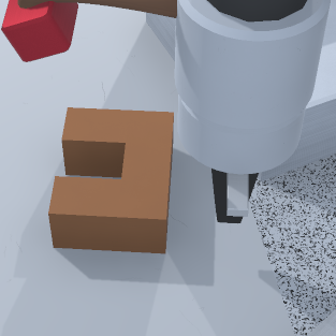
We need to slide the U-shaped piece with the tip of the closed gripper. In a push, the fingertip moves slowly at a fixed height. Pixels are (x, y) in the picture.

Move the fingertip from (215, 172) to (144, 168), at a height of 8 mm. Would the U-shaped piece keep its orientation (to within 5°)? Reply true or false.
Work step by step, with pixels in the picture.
In the picture, it goes mostly left.
The center of mass is at (120, 178). Projected to the push's height, it's at (121, 187).
The push's line passes above the center of mass.
Pushing left, above the center of mass, turns it counterclockwise.
Answer: false
